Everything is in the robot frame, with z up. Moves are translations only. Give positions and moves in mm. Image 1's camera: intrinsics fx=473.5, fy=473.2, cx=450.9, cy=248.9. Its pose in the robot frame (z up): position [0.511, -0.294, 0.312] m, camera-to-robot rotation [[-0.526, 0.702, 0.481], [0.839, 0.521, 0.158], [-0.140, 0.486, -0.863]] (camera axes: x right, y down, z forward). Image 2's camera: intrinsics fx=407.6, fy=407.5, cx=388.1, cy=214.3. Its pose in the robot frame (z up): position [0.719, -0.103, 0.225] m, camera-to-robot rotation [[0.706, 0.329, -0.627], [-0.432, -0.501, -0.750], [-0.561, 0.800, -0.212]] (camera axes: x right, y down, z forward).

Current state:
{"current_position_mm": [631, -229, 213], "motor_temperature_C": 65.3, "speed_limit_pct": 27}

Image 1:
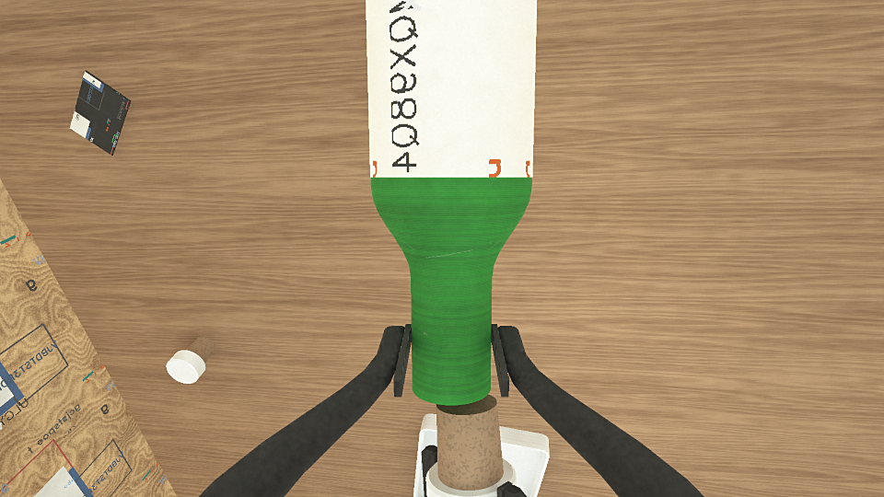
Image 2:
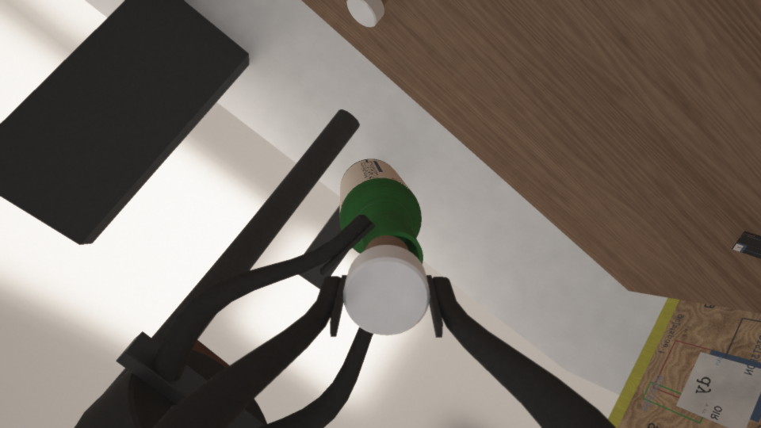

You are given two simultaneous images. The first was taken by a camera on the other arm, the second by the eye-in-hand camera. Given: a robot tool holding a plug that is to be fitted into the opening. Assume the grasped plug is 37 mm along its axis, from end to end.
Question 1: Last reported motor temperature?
65.3 C
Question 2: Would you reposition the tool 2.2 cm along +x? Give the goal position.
[653, -229, 213]
